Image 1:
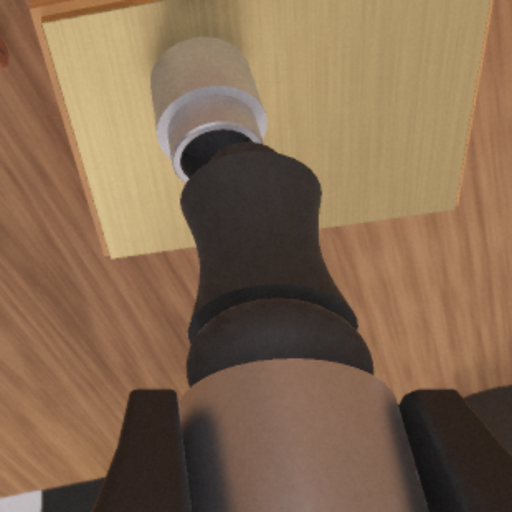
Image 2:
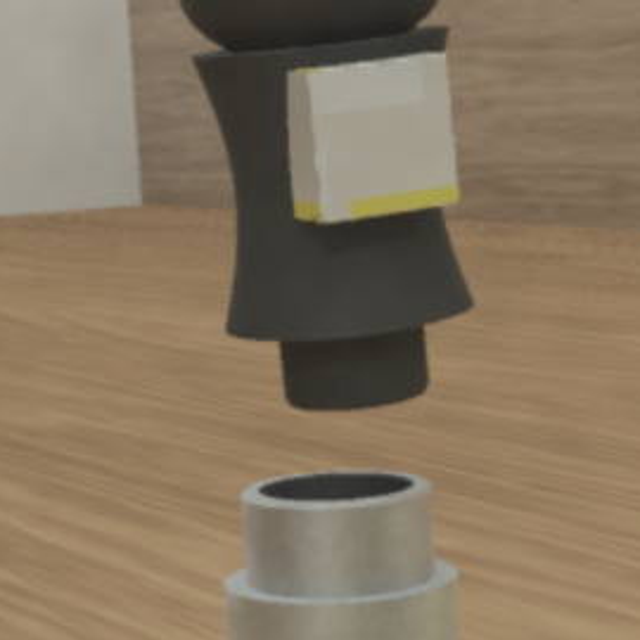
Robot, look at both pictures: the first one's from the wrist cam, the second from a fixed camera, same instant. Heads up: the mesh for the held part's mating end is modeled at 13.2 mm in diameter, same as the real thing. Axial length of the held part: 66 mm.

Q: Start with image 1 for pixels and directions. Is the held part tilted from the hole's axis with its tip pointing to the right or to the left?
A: right
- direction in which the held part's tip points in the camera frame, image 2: [0.11, 0.95, 0.29]
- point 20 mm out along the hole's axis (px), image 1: [238, 242]
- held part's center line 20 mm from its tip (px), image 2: [334, 173]
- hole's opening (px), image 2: [336, 486]
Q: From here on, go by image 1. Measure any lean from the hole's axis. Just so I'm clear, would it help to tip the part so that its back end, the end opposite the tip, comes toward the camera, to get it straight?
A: Yes
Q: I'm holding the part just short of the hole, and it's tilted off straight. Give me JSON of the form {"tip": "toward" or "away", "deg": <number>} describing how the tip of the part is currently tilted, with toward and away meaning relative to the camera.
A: {"tip": "toward", "deg": 2}
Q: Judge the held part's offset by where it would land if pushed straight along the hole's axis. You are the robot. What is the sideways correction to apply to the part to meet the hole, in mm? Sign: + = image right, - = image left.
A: -4.0 mm
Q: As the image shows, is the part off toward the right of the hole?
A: Yes
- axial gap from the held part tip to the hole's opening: 7.4 mm
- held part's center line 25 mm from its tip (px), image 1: [264, 293]
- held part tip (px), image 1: [244, 168]
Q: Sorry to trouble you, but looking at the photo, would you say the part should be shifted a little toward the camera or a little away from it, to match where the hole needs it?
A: away
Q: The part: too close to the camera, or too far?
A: Too close
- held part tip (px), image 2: [357, 396]
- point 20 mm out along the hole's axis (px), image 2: [325, 261]
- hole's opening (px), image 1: [218, 158]
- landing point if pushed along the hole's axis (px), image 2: [361, 476]
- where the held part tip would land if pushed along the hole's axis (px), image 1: [236, 140]
